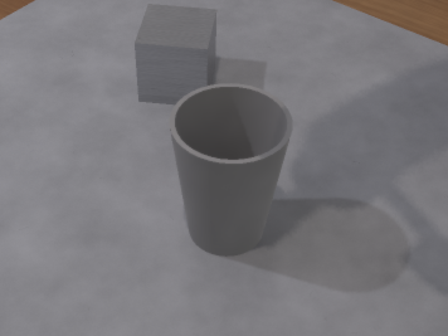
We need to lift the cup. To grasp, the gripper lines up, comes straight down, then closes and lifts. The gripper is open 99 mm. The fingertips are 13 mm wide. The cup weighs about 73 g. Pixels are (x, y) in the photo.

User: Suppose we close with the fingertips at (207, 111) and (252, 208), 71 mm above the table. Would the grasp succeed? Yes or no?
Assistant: Yes
